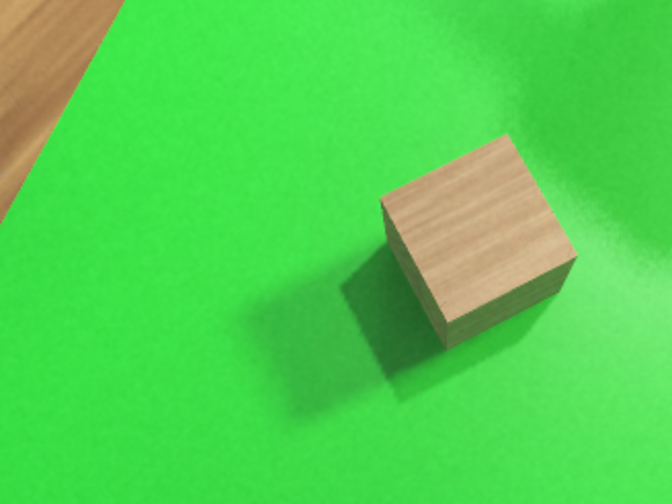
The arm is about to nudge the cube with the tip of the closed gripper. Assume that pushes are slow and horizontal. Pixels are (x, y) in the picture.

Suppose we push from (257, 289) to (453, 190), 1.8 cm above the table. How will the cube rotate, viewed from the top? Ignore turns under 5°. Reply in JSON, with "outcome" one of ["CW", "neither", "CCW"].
{"outcome": "CW"}
